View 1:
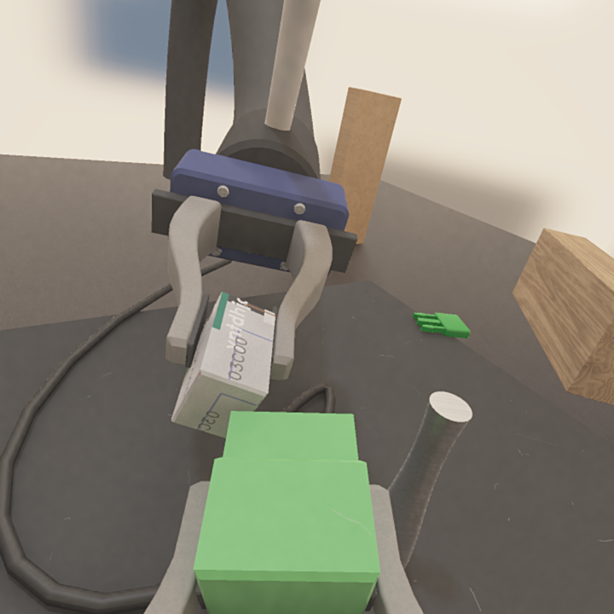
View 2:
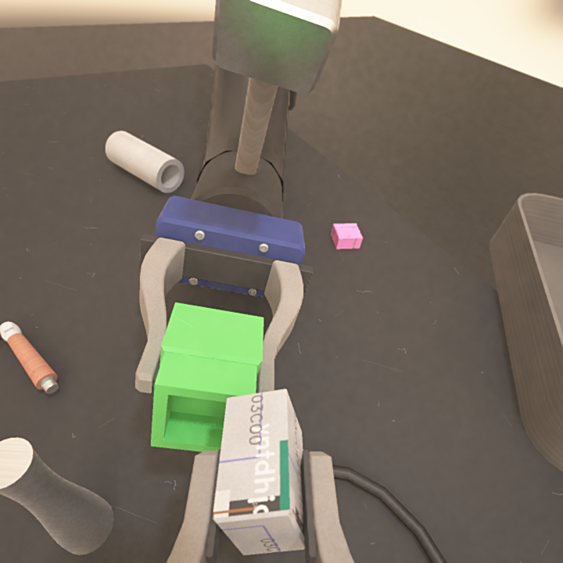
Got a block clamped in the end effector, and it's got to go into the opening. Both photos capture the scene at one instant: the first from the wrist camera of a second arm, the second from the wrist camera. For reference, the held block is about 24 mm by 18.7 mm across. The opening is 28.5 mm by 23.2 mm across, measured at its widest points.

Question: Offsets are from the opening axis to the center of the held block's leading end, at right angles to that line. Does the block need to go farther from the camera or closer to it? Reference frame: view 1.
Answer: Farther from the camera, by 13.0 mm.
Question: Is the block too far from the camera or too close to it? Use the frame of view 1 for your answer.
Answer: Too close to the camera, by 13.0 mm.
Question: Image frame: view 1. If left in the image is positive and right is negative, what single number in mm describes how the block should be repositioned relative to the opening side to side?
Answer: -21.8 mm
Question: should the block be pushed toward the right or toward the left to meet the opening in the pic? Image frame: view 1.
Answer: toward the right
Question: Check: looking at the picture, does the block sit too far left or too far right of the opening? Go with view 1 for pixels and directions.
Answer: Too far left
